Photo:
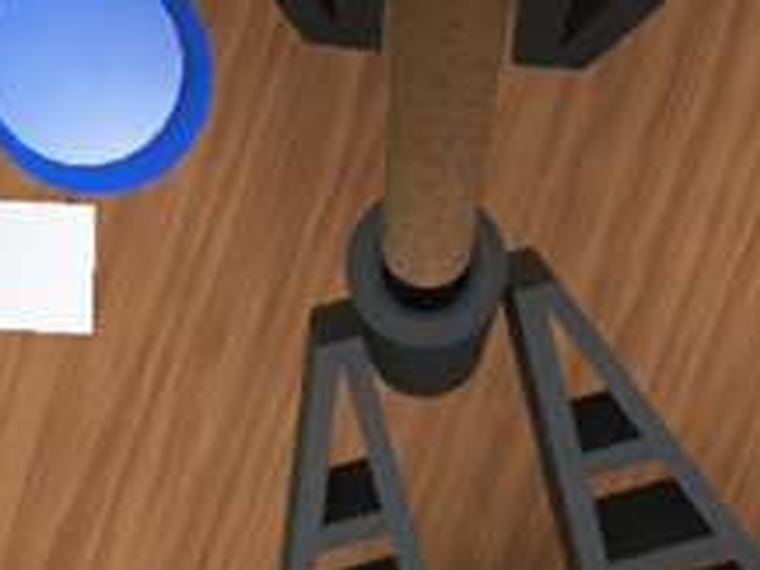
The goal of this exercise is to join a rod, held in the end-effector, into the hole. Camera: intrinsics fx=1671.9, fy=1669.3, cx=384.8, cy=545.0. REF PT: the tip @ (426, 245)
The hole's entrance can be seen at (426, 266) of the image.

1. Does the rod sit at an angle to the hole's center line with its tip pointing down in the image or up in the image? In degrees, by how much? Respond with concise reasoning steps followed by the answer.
Tip at (426, 245)
30 mm back along its center line: (447, 43)
If it were straight, that would be at (428, 161)
The difference has a component of 122.2 px up in the image
At about 15.7 px/mm, that's 122.2 / 15.7 = 7.8 mm
Its rear end leans asin(7.8 / 30) = 15° that way, so its tip points down in the image
Final answer: Down, 15°
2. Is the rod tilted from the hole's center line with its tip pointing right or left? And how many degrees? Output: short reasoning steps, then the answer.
Tip at (426, 245)
30 mm back along its center line: (447, 43)
If it were straight, that would be at (428, 161)
The difference has a component of 18.6 px right
At about 15.73 px/mm, that's 18.6 / 15.73 = 1.2 mm
Its rear end leans asin(1.2 / 30) = 2° that way, so its tip points left
Final answer: Left, 2°
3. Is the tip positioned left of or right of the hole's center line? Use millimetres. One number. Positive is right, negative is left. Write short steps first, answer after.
Tip at (426, 245), hole at (426, 266)
Gap along the axis ≈ 10.2 mm
Pushed straight in, it lands at (426, 266)
Its miss has a component of 0.3 px right
Scale that way ≈ 11.45 px/mm
Offset = 0.3 / 11.45 = 0.0 mm
Final answer: 0.0
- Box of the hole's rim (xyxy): [381, 221, 471, 311]
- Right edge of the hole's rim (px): (471, 266)
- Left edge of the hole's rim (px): (380, 266)
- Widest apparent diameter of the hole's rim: 91 px
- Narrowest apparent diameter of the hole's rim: 90 px
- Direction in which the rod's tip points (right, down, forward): [-0.02, 0.26, 0.97]
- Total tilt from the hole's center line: 15°
